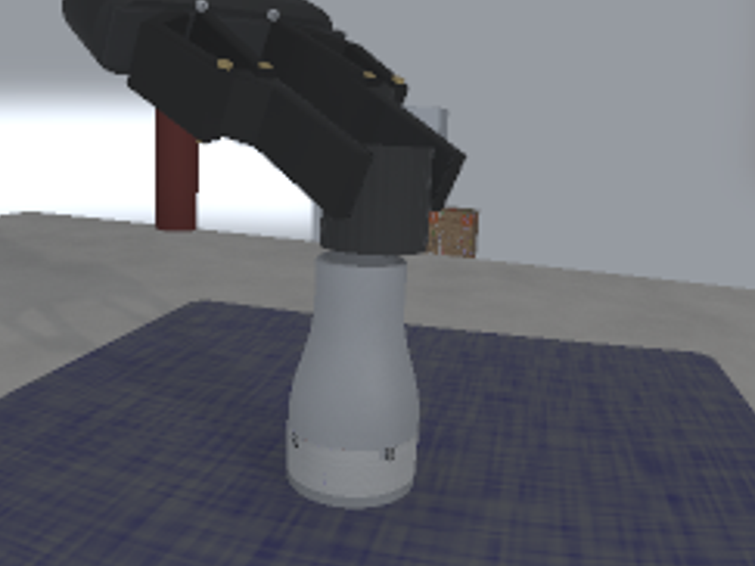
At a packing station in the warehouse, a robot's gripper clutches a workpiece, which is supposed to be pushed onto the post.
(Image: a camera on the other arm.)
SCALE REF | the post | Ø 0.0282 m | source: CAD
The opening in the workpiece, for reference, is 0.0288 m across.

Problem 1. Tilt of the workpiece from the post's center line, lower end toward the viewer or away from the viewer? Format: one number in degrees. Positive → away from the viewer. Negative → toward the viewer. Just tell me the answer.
-1
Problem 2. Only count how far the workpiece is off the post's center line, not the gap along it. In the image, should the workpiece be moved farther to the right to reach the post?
No
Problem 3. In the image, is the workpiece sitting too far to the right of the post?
Yes
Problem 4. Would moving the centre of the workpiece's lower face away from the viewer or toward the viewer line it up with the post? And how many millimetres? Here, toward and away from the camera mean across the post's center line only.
Can't tell exactly from this view: probably between 15.0 mm toward and 6.0 mm away. I'd look again from closer, or from another side.
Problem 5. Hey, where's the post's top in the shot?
(361, 258)
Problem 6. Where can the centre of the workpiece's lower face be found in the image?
(373, 247)
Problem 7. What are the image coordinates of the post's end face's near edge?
(360, 266)
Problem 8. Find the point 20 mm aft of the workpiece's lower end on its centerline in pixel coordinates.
(376, 182)
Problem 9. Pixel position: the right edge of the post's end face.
(405, 260)
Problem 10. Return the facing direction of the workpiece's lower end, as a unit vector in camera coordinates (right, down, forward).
[-0.04, 0.99, 0.15]
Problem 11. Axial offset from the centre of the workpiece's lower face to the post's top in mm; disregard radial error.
2.9 mm
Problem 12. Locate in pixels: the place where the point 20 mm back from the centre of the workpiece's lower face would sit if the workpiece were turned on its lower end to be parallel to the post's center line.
(377, 183)
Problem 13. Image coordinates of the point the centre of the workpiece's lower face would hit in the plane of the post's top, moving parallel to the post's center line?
(373, 256)
